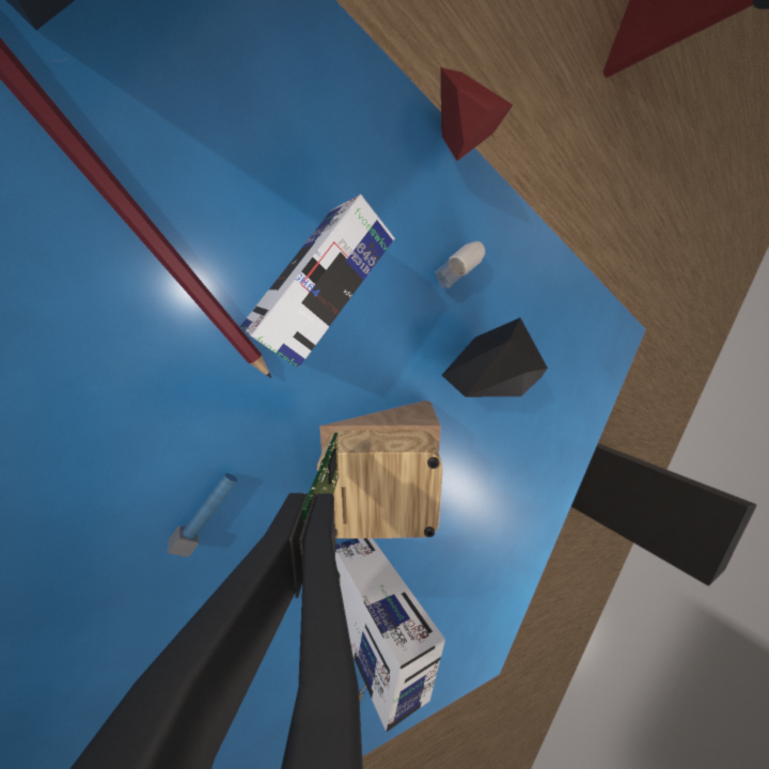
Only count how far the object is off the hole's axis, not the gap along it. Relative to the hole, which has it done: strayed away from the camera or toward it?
toward

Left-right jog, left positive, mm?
-9.4 mm

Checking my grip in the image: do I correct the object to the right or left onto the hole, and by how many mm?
Right, 9.4 mm

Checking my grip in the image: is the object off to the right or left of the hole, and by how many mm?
Left, 9.4 mm

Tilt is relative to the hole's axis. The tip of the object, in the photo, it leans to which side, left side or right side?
right

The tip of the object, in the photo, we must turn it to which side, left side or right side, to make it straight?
left
